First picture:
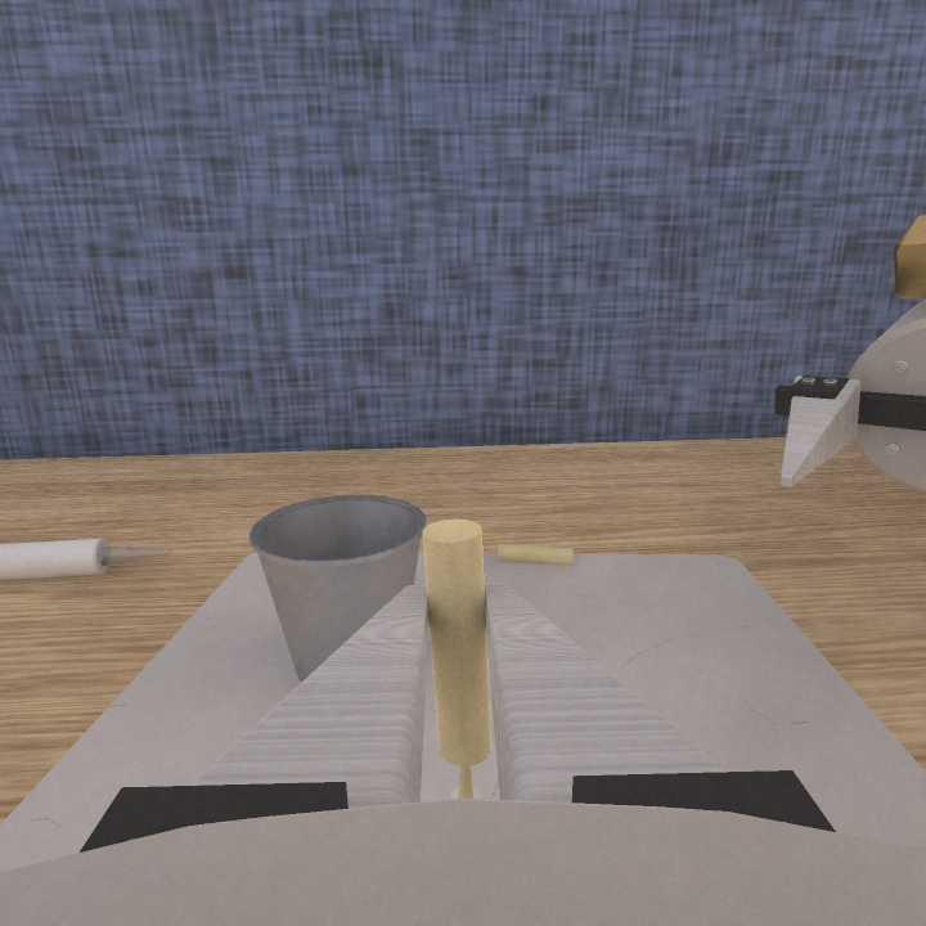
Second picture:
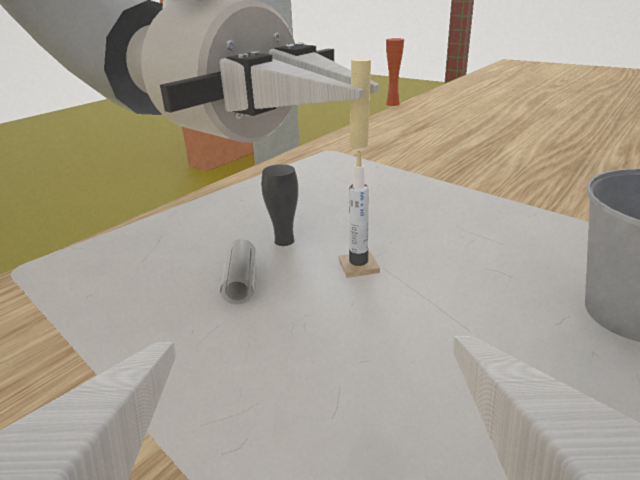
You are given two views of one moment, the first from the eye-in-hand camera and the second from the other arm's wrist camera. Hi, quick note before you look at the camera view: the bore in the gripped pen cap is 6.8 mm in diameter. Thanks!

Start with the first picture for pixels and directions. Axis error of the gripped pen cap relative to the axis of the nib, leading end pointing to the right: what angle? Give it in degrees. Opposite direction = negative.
2
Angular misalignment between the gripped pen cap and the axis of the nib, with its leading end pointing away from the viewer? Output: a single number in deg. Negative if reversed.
0
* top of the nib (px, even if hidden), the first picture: (465, 762)
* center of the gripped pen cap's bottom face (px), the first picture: (465, 747)
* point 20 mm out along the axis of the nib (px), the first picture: (463, 663)
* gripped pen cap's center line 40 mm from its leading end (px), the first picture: (452, 535)
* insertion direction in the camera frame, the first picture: [0.01, 0.96, 0.28]
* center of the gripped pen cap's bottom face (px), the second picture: (358, 145)
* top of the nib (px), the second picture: (358, 151)
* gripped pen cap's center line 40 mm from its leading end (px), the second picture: (361, 61)
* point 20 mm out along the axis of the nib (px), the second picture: (359, 112)
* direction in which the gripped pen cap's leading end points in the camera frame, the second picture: [0.01, 0.89, 0.46]
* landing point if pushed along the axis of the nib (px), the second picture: (358, 151)
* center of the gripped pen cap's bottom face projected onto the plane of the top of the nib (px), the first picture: (465, 762)
